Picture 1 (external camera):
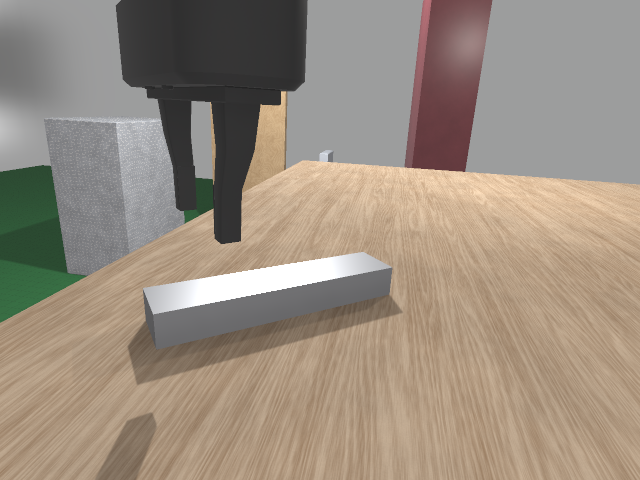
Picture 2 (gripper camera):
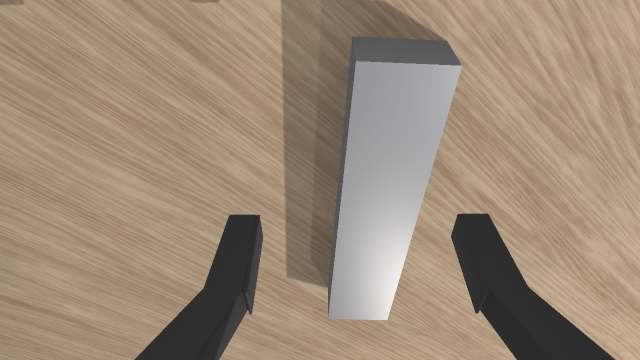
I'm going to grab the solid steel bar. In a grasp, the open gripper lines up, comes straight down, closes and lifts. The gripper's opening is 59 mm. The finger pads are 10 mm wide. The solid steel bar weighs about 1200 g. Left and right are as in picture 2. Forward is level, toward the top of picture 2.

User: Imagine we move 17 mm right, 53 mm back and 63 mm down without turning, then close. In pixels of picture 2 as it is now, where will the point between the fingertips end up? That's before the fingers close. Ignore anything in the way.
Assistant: (375, 204)

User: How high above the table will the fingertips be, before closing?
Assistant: 9 mm

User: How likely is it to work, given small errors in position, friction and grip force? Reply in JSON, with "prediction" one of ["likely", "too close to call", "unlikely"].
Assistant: {"prediction": "likely"}

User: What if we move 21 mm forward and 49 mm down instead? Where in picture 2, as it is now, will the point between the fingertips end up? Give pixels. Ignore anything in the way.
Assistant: (352, 88)

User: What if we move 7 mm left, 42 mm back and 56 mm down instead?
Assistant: (330, 198)

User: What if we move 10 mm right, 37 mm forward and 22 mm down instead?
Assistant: (396, 80)

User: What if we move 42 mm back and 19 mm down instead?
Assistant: (348, 262)
